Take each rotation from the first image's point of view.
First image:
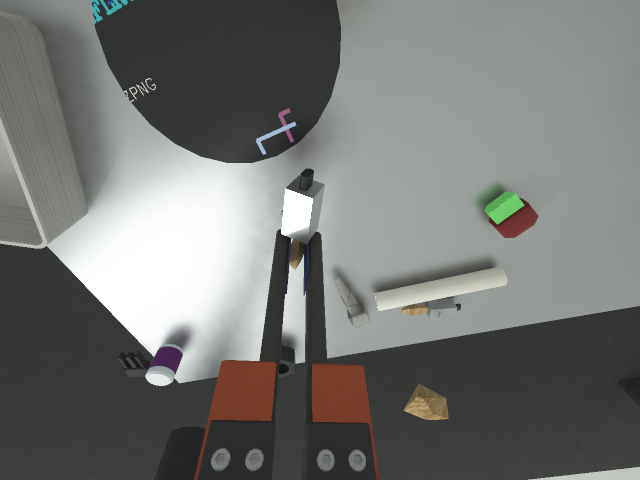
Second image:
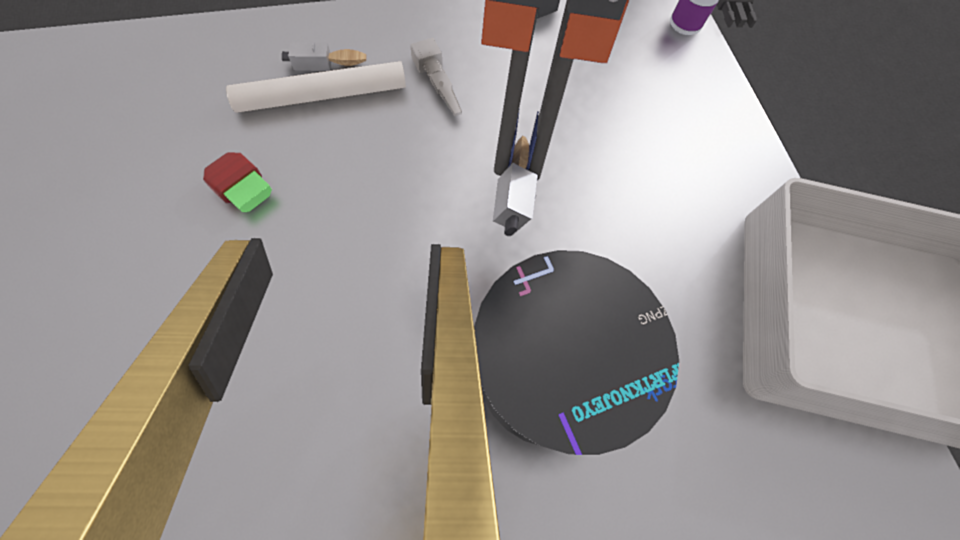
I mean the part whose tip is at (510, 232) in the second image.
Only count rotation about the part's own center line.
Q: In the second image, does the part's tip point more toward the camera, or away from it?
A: toward
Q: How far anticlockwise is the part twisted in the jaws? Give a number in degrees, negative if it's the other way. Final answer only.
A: -25
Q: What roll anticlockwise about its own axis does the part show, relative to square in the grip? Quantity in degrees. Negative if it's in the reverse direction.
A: -25
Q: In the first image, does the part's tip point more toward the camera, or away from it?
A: toward
